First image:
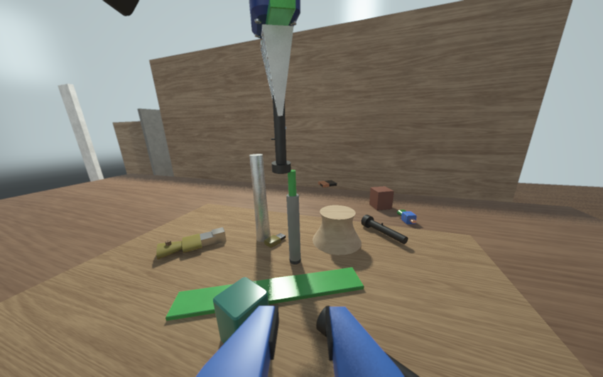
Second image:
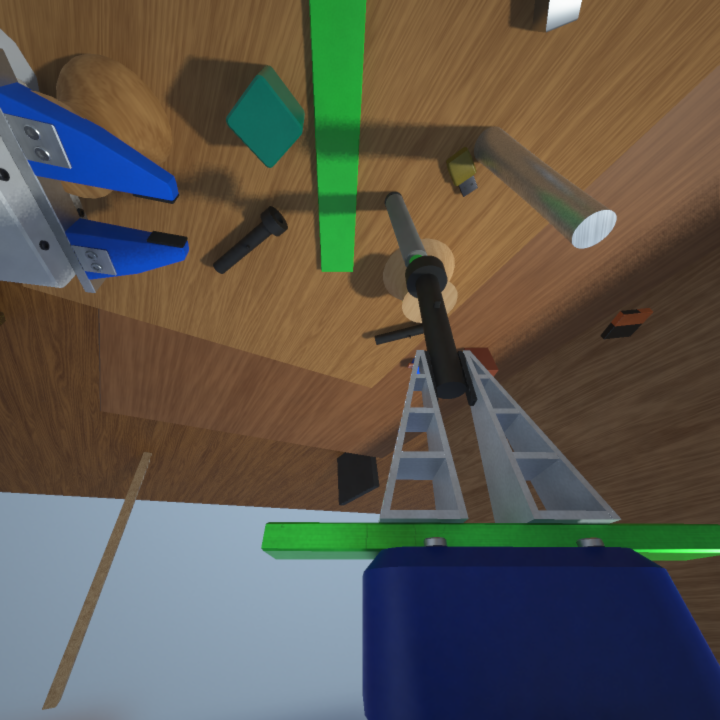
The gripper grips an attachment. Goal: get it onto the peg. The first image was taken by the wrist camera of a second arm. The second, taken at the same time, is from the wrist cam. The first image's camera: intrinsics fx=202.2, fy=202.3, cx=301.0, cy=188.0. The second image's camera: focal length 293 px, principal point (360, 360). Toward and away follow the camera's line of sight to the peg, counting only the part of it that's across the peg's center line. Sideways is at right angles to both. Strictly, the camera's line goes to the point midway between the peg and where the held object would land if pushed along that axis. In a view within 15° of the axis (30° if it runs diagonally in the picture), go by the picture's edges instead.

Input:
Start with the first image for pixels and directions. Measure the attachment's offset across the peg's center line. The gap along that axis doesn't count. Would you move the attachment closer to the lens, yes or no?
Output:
No
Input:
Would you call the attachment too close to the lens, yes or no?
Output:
Yes
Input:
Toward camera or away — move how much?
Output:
5.5 mm away from the camera.
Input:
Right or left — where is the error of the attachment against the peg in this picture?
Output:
Left
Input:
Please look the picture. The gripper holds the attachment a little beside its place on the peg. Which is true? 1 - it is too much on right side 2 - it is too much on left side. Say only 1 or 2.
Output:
2
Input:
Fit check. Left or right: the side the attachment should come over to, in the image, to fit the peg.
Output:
Right
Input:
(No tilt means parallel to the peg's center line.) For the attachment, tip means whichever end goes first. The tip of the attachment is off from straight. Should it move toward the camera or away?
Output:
toward
